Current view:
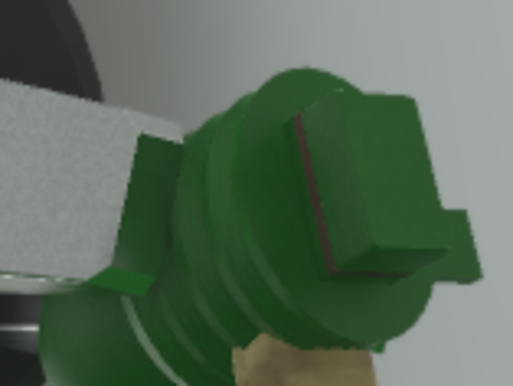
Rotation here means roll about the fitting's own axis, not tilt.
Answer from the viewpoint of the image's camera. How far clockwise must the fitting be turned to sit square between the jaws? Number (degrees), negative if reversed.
11
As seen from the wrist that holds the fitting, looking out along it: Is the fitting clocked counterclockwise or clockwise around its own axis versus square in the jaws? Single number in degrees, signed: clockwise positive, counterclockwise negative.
11
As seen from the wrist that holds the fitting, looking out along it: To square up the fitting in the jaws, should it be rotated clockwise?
No
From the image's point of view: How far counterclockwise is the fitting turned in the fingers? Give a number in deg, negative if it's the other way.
11
